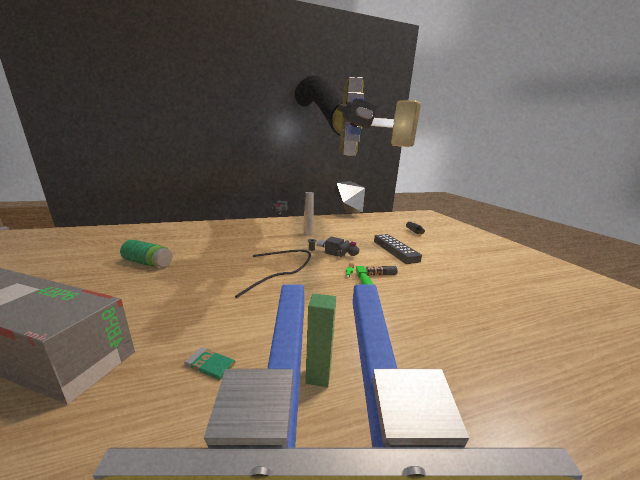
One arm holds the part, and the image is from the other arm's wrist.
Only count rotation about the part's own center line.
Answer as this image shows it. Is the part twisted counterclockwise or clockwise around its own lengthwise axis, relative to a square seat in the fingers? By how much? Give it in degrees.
clockwise, 16 degrees
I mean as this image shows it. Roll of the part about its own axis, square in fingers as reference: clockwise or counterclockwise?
clockwise
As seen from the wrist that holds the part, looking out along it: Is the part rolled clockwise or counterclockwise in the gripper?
counterclockwise
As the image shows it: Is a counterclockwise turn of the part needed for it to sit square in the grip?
yes
